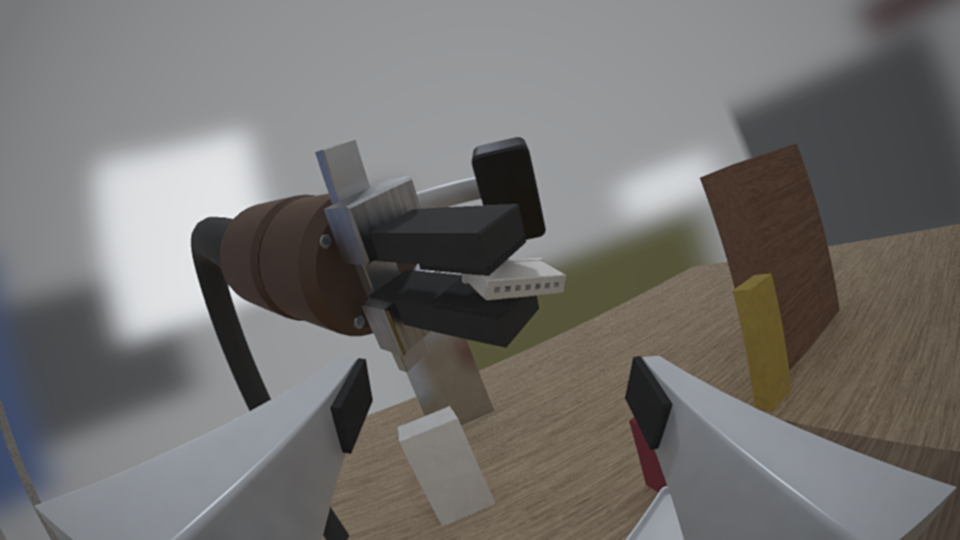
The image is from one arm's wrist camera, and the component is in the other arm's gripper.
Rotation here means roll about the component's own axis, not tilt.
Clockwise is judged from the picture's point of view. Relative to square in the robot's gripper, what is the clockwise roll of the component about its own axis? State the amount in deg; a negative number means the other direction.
19
